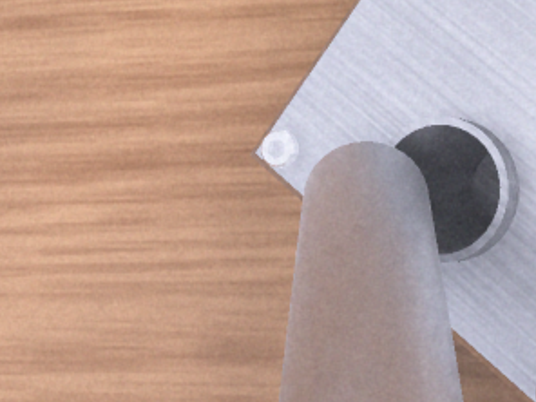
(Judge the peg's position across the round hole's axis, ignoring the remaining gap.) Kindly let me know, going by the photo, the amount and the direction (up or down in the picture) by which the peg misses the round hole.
Down, 1.7 mm
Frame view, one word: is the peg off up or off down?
down
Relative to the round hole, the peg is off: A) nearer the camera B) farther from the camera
B
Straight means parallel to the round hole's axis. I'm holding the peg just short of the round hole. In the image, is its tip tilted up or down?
Up
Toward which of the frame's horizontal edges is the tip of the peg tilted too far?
Toward the top edge
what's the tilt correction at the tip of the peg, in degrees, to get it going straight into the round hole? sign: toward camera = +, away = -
+27°
